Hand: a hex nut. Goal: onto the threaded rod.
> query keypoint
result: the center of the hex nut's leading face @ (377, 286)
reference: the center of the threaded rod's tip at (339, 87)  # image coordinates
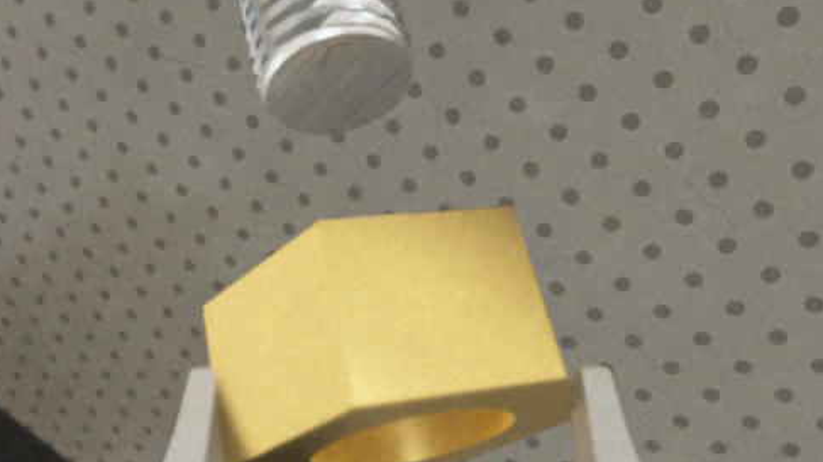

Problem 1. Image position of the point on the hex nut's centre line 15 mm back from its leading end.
(408, 422)
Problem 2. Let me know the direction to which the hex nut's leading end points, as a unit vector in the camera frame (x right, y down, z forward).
[-0.19, -0.89, 0.41]
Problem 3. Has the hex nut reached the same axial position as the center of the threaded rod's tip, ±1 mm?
no
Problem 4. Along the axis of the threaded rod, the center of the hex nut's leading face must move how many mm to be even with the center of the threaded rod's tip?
27.1 mm
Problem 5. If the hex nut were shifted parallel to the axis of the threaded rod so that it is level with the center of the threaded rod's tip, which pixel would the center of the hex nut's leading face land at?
(326, 92)
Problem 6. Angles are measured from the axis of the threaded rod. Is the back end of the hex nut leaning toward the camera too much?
No
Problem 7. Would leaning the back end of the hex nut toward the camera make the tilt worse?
No
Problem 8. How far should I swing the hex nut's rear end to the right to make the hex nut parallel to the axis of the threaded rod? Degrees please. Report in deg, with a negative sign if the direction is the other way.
2
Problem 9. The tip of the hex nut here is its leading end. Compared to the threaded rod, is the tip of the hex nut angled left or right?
Right.
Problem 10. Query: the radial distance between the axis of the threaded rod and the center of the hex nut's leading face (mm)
1.7 mm
